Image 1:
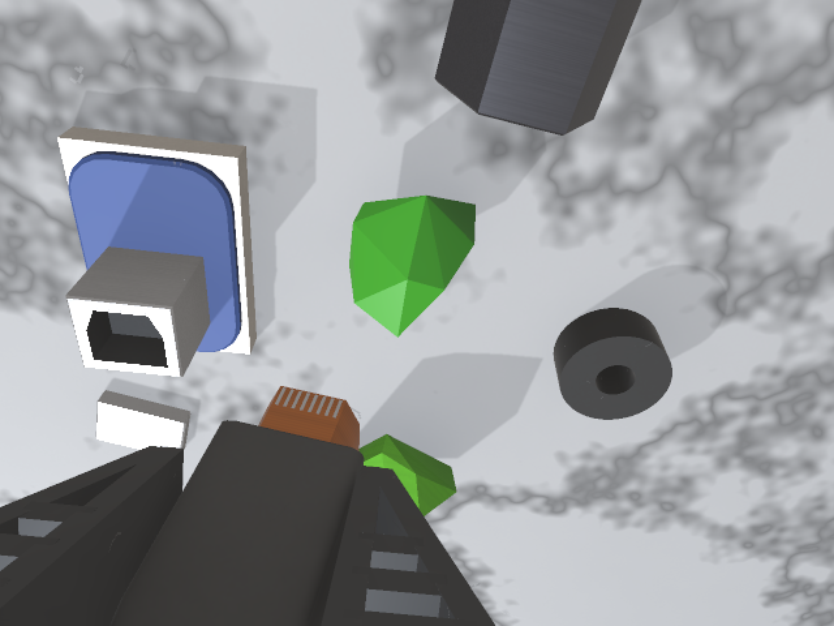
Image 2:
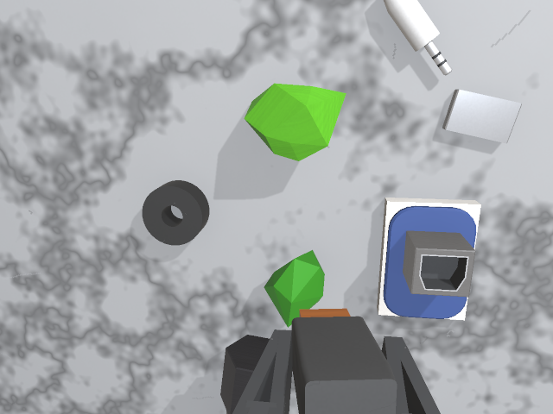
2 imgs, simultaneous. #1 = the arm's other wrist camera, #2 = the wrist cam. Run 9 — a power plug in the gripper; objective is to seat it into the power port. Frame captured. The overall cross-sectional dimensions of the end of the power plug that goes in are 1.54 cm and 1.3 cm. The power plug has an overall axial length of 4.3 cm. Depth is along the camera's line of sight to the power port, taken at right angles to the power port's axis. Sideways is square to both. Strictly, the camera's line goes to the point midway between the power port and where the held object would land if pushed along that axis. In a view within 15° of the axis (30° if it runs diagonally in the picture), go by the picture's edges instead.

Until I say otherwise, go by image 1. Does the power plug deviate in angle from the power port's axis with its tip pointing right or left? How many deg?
right, 6 deg
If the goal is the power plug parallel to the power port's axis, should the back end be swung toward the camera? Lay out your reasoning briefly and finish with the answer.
Tip at x=314, y=417
30 mm back along its center line: x=238, y=594
If it were straight, that would be at x=274, y=587
The difference has a component of 22.8 px away from the camera
At about 4.6 px/mm, that's 22.8 / 4.6 = 5.0 mm
Its back end leans asin(5.0 / 30) = 10° that way, so its tip points toward the camera
Answer: yes
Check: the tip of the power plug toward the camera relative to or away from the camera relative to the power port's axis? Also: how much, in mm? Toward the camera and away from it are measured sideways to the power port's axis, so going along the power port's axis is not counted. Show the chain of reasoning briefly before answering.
Image 1: tip at x=314, y=417, power port at x=125, y=339
Image 2: tip at x=322, y=327, power port at x=442, y=273
Let g be the gap along the axis, d the offset away from image 1's camera, and s the offset to the right in image 1
s ≈ 36.1 mm
In image 1 it looks -3.5 mm out along the axis: 0.71 g + 0.69 d - 0.12 s = -3.5
In image 2 it looks -1.4 mm out along the axis: 0.47 g - 0.5 d - 0.73 s = -1.4
Solving: g = 26.0 mm, d = -25.5 mm
Answer: toward, 25.5 mm
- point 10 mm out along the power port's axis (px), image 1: x=104, y=371
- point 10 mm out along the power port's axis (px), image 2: x=450, y=285
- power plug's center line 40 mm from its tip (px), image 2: x=348, y=403
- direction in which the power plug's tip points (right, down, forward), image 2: [-0.04, -0.17, 0.98]
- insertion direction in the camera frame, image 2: [0.12, -0.28, 0.95]
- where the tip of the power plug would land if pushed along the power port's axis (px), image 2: x=323, y=290
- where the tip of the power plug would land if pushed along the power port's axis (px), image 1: x=337, y=323
